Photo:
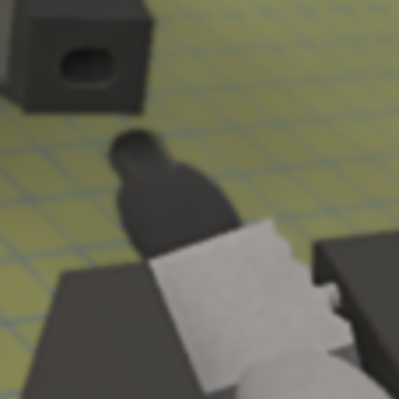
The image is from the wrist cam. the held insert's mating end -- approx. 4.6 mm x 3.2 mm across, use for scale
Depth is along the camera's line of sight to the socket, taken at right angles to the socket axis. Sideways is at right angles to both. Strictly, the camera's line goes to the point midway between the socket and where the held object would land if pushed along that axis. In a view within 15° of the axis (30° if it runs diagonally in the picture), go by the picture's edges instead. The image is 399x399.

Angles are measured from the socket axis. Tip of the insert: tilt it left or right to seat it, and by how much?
Right by 2.9°

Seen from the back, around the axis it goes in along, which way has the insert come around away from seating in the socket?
Counterclockwise

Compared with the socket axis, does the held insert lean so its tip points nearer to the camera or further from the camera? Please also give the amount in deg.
further, 0.5°

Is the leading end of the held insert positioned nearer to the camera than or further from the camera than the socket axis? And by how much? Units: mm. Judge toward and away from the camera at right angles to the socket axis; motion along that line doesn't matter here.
further, 1 mm

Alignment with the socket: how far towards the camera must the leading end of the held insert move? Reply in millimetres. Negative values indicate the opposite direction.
1

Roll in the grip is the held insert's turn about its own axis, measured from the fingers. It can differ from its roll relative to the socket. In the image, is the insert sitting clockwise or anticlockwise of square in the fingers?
anticlockwise

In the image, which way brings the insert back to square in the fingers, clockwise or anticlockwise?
clockwise

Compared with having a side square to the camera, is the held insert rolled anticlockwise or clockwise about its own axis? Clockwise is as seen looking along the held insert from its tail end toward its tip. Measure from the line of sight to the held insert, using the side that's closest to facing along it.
clockwise

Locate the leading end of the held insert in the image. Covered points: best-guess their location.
(129, 141)

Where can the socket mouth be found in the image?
(88, 67)

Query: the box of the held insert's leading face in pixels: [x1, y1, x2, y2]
[111, 127, 147, 154]

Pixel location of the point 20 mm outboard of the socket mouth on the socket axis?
(150, 191)

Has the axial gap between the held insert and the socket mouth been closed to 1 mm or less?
no

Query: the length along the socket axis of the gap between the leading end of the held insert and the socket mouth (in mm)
11 mm

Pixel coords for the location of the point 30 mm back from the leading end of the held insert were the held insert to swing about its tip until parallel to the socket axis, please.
(250, 381)

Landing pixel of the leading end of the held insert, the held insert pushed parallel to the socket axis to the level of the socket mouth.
(98, 79)

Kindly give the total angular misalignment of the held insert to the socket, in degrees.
3.0°
